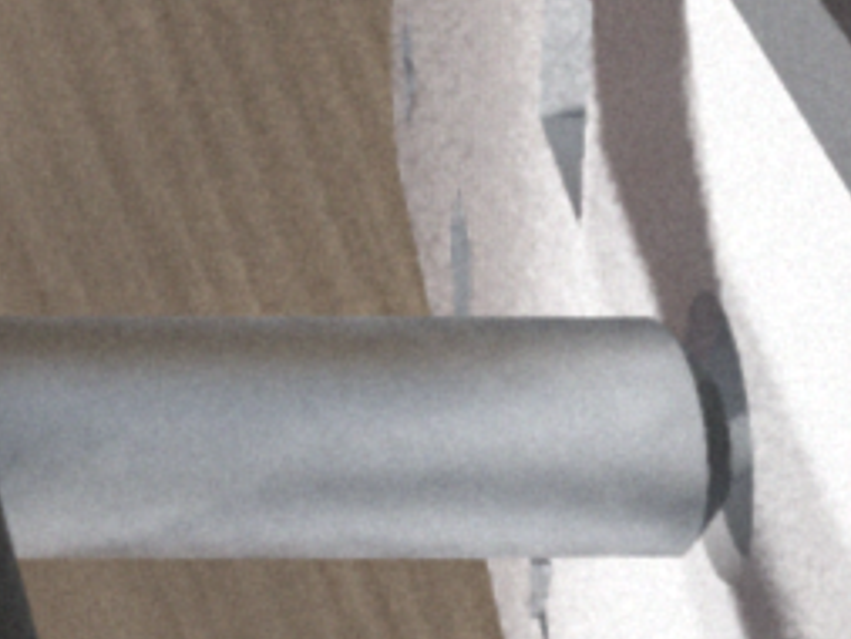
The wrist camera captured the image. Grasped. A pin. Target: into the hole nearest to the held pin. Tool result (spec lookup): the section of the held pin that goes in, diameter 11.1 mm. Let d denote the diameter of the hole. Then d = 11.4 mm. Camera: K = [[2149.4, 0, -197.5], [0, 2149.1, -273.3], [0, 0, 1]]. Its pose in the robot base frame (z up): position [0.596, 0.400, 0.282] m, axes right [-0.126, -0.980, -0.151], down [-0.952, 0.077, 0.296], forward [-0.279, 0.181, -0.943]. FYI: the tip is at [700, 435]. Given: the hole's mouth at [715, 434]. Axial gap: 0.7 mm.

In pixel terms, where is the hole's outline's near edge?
[745, 435]
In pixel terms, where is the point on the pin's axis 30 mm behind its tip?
[76, 435]
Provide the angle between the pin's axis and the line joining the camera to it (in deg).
68°
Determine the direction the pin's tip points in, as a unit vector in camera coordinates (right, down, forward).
[1.00, 0.00, 0.00]
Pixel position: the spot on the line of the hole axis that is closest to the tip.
[699, 433]
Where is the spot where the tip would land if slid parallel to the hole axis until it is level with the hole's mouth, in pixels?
[716, 436]
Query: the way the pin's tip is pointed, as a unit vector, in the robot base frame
[-0.13, -0.98, -0.15]
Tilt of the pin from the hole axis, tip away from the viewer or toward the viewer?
Away
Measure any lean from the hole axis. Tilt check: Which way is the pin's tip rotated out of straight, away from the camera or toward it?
The tip is rotated 9° away from the camera.
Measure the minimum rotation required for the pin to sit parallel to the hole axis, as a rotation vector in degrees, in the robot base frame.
[-9, 1, 3]
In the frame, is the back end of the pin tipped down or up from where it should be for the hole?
down
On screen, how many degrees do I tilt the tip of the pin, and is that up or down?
2°, down
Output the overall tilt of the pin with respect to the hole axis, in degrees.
9°
